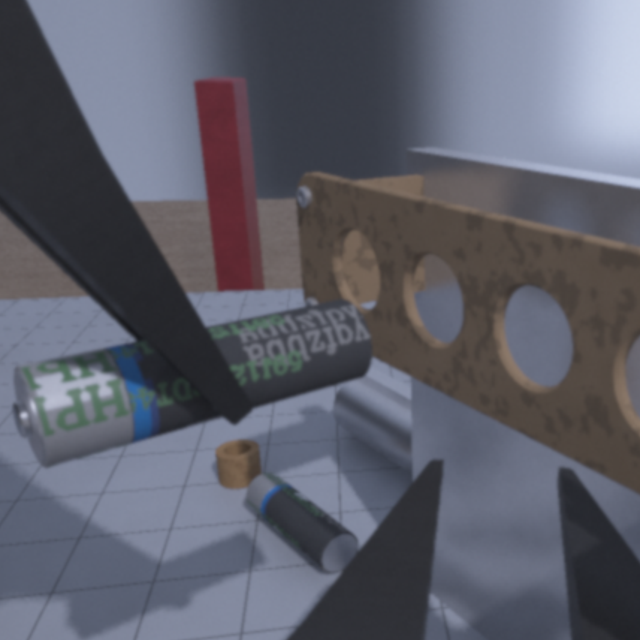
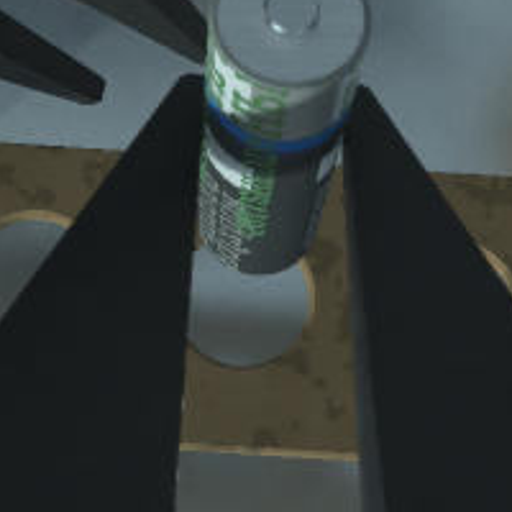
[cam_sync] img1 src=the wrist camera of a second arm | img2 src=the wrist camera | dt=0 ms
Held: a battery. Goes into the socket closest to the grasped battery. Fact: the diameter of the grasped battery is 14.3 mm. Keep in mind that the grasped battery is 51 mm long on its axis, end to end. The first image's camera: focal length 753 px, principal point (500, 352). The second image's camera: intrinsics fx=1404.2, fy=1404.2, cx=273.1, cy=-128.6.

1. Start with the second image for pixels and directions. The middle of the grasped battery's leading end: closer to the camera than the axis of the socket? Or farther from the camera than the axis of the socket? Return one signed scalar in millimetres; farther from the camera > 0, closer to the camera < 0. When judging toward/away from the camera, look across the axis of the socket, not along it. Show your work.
The second image: tip at (258, 216), socket at (242, 294)
The first image: tip at (351, 338), socket at (431, 300)
Let g be the gap along the axis, d the offset away from the second image's camera, and s the offset to the right in the second image
s ≈ 0.4 mm
In the second image it looks 9.0 mm out along the axis: 0.3 g + 0.95 d = 9.0
In the first image it looks 15.3 mm out along the axis: 0.82 g + 0.26 d + 0.51 s = 15.3
Solving: g = 17.1 mm, d = 4.1 mm
Answer: 4.1
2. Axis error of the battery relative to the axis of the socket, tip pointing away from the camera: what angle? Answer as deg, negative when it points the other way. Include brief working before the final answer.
If it were straight, the battery would be seen about 20° from end-on
It's seen about 20° from end-on
Its back end leans 20 - 20 = 0°
Answer: 0
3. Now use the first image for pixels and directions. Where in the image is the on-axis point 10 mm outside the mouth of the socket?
(387, 310)
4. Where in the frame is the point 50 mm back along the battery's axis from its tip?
(28, 418)
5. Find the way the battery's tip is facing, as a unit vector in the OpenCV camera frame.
[0.74, -0.22, 0.63]
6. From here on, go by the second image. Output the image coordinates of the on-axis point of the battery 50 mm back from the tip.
(291, 14)
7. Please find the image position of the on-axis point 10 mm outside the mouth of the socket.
(246, 269)
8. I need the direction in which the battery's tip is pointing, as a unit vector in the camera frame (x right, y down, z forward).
[-0.07, 0.56, 0.83]
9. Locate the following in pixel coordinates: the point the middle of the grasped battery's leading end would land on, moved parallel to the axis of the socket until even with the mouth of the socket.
(250, 263)
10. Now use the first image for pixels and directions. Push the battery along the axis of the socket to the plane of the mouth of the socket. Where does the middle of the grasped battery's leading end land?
(429, 319)
